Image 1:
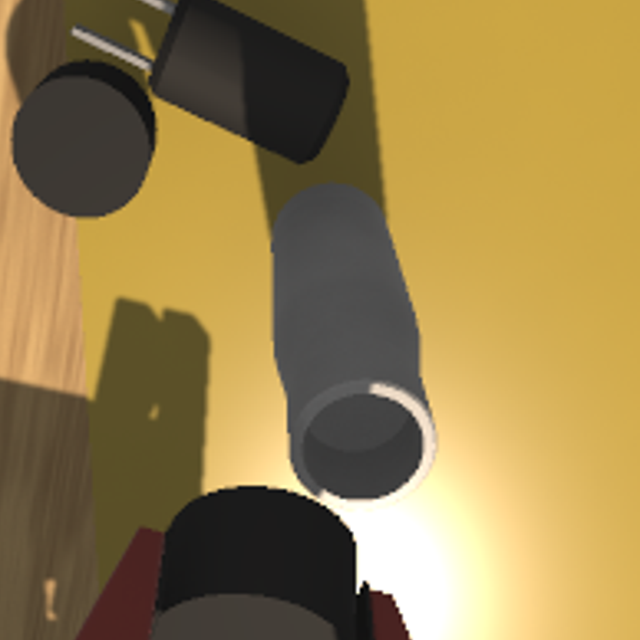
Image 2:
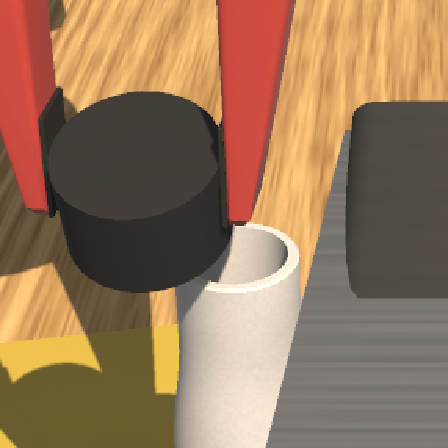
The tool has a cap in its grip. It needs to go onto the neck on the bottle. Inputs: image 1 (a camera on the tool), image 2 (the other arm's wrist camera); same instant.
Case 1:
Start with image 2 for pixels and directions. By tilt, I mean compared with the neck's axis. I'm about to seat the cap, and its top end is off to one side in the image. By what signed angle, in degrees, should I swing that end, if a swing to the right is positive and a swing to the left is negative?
4.2°
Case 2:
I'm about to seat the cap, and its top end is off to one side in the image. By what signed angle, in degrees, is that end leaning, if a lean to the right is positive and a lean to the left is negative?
-4.2°
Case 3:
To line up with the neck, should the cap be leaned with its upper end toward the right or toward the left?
Its upper end should be leaned toward the right.
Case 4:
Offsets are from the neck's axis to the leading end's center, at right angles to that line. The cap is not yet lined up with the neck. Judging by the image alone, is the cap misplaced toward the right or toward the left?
Toward the left
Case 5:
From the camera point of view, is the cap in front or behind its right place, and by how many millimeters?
In front, 11.6 mm
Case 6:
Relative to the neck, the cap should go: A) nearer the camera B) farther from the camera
B
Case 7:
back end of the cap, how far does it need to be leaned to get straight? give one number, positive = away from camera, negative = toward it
+17.6°
